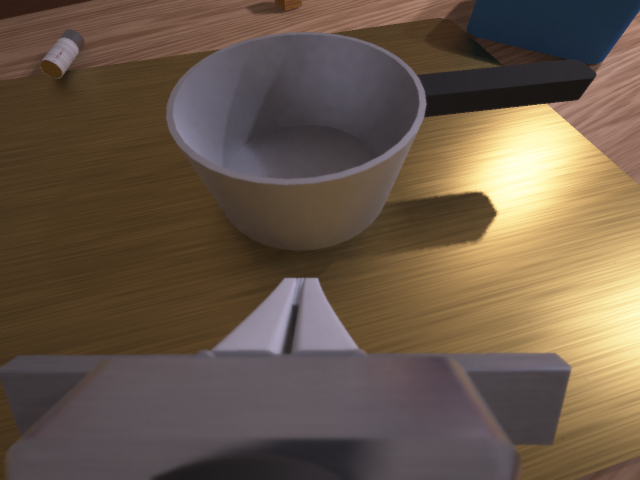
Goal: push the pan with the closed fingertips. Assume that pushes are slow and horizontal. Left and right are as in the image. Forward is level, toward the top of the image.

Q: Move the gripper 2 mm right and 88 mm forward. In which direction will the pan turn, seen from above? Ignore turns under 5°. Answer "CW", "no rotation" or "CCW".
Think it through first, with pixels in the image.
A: The push goes from [301, 293] to [308, 151].
In the image, it goes mostly up.
The center of mass is at [310, 149]. Projected to the push's height, it's at [309, 125].
The push's line passes through the center of mass.
Pushing up, through the center of mass, slides it with almost no turn.
Answer: no rotation

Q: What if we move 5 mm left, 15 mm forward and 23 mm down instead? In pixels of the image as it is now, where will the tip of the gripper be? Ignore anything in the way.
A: [295, 284]

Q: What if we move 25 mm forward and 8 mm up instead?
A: [301, 234]
